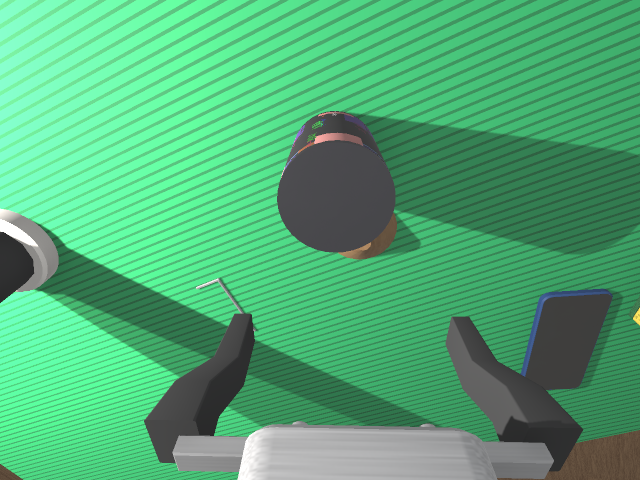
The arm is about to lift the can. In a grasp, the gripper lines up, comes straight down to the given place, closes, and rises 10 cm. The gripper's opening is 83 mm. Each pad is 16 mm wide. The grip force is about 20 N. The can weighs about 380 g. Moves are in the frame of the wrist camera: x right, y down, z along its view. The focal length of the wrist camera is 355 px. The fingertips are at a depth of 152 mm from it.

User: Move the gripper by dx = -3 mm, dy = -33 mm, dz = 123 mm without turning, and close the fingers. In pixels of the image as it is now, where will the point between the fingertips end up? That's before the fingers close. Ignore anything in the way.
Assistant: (333, 246)

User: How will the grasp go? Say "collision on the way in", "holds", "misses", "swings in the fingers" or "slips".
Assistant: misses
